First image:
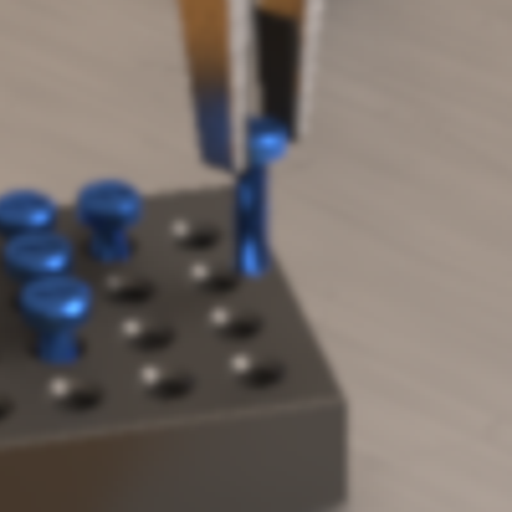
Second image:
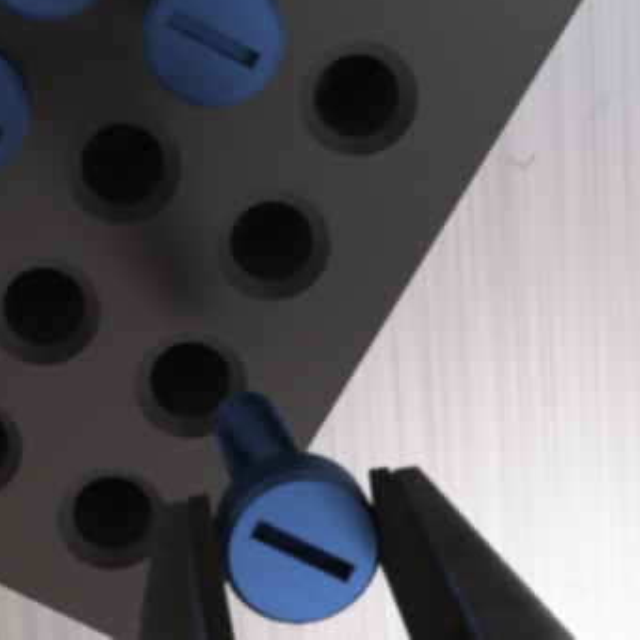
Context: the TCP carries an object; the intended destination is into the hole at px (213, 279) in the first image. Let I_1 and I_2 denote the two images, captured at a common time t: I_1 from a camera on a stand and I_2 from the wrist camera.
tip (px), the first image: [250, 267]
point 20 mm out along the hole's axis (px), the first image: [212, 176]
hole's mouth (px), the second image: [272, 245]
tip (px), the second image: [245, 422]
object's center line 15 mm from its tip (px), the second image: [277, 492]
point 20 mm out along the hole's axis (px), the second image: [299, 326]
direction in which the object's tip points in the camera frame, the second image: [-0.07, -0.17, 0.98]
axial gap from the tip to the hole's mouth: 9.0 mm
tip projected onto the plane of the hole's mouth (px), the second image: [237, 380]
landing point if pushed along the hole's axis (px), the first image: [251, 314]
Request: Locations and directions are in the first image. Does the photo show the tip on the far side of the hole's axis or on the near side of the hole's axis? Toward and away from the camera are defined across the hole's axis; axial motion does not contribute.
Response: near side
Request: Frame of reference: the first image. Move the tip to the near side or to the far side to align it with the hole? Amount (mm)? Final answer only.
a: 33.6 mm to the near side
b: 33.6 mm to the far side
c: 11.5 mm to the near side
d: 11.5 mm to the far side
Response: d
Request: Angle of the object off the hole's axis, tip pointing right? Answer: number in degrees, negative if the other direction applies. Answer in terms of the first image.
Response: -1
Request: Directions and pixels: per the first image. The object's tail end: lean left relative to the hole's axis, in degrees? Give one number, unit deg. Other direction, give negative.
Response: -1
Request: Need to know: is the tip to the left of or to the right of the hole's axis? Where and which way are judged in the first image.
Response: right
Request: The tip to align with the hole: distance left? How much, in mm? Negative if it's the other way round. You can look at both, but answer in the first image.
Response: +6.3
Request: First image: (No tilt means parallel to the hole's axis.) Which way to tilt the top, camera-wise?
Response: Toward the camera.
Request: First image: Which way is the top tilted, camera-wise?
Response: Away from the camera.
